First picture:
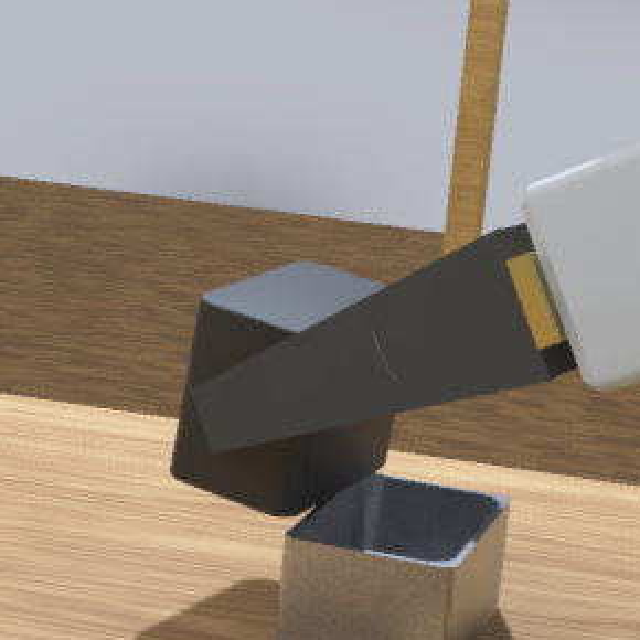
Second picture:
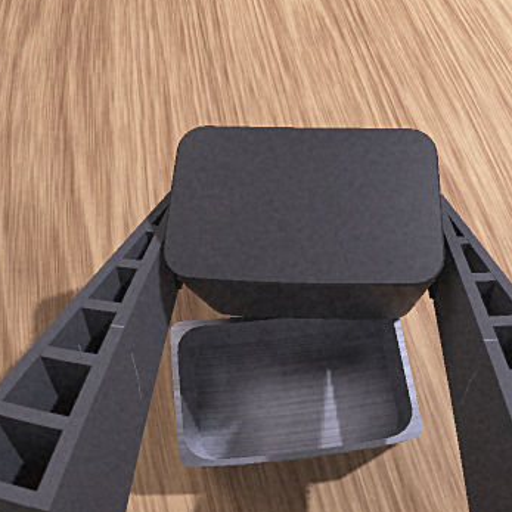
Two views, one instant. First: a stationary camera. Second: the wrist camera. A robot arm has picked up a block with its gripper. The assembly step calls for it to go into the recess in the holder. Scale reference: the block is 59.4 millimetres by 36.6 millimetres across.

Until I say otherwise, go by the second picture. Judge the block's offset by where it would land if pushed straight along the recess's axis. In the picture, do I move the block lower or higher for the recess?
Move it lower in the picture.
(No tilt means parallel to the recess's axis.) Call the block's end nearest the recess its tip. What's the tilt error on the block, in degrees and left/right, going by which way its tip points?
2° right
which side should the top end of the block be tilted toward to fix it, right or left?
right
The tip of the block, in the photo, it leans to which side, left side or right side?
right
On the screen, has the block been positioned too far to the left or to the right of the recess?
It has been positioned too far to the right.
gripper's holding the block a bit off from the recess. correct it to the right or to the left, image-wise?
to the left
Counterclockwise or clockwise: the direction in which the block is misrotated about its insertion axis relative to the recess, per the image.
clockwise
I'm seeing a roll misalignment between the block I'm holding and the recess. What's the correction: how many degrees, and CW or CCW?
10° CCW
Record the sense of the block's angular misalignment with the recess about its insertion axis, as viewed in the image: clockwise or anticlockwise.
clockwise
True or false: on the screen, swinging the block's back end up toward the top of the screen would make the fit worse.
False
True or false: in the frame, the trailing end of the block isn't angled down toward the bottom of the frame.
False
